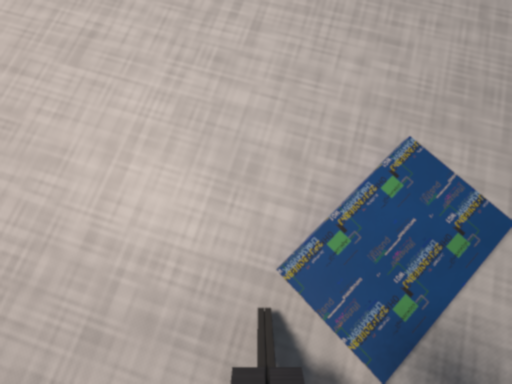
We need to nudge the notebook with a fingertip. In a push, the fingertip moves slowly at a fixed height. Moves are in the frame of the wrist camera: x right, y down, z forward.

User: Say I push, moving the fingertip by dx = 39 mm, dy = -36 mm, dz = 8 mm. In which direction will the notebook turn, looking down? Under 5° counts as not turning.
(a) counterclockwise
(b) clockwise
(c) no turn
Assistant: b

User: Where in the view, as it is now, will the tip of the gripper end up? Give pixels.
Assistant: (322, 263)

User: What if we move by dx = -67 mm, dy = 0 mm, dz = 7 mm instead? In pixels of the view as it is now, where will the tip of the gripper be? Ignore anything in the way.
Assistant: (163, 317)

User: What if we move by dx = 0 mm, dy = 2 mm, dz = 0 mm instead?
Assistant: (264, 325)

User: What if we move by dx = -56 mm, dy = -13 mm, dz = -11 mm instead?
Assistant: (171, 310)
